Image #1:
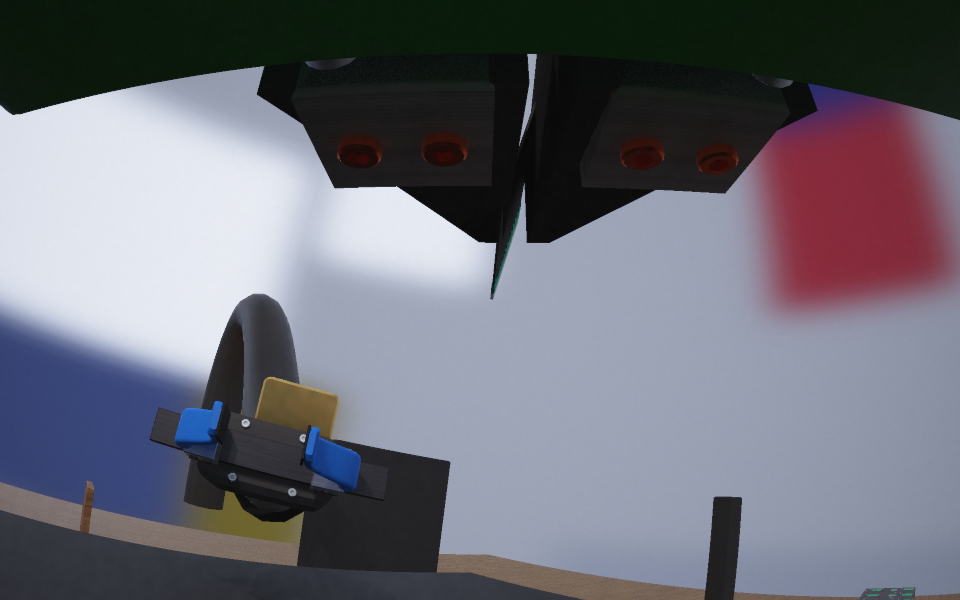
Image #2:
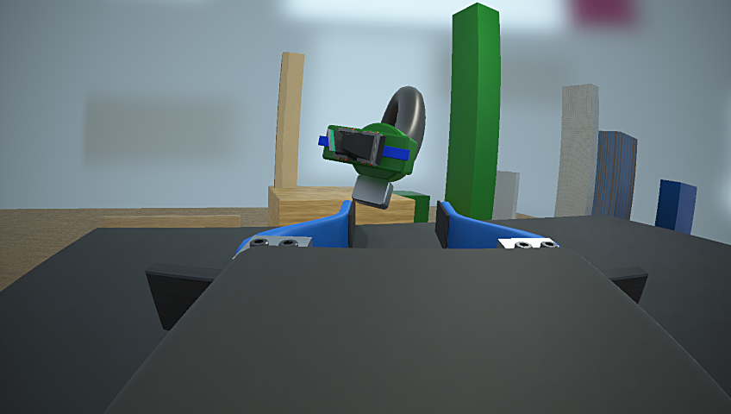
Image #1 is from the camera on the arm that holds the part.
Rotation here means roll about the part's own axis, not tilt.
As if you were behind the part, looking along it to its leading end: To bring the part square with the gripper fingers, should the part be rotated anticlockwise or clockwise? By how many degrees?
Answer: 18 degrees anticlockwise

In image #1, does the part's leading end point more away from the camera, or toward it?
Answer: Away

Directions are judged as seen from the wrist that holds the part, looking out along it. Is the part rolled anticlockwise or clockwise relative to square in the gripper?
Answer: Clockwise

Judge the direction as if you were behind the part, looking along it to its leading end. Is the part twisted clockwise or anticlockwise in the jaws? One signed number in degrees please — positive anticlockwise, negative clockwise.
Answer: -18
